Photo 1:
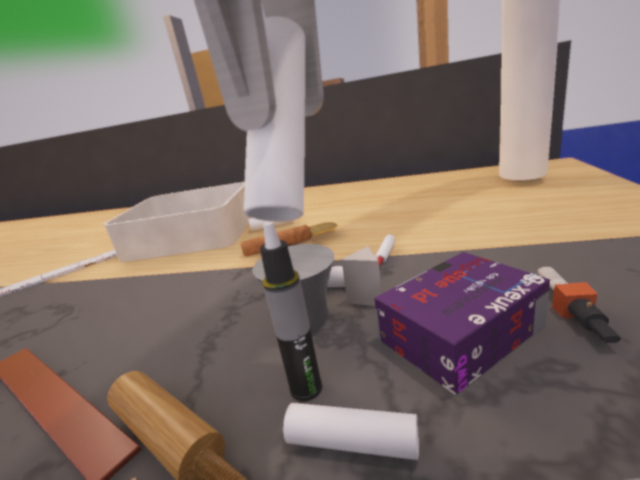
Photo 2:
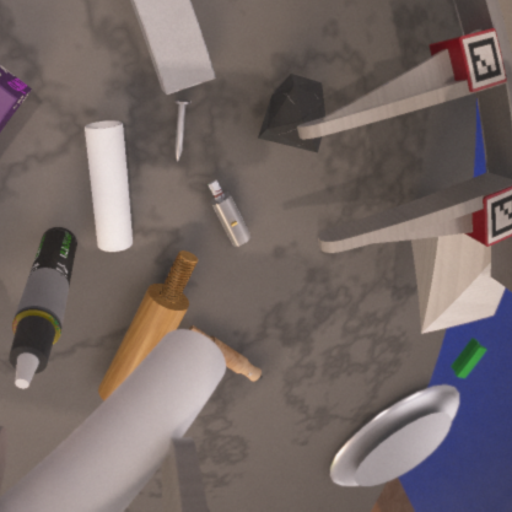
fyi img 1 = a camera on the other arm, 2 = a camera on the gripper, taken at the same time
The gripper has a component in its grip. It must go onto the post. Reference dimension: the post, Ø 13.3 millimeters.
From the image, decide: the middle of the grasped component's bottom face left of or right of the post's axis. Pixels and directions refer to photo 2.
Right
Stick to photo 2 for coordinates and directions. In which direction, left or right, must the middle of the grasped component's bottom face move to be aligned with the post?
Left
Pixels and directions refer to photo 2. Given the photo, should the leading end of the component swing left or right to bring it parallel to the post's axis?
Left
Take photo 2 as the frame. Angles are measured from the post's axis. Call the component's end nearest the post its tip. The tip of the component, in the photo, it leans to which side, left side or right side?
right
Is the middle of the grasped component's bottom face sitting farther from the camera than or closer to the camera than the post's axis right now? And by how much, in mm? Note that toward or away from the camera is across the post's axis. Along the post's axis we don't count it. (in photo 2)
30 mm closer
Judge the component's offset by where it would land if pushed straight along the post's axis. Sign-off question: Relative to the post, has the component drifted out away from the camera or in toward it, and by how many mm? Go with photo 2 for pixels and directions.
In toward the camera, 30 mm
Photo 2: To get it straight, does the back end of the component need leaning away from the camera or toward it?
Toward the camera
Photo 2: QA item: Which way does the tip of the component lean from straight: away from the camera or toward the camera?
The tip leans 6° toward the camera.
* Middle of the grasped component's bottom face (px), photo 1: (274, 214)
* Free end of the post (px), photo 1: (268, 223)
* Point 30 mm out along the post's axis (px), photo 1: (251, 151)
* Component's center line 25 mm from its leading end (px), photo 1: (276, 128)
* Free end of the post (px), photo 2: (21, 383)
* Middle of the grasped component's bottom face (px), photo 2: (192, 357)
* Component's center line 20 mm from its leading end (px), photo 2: (142, 420)
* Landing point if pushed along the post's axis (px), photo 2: (182, 309)
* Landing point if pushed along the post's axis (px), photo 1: (287, 275)
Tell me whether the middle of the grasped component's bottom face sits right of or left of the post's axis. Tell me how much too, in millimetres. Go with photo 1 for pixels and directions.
3 mm right
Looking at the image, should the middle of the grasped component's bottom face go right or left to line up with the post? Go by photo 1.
Left
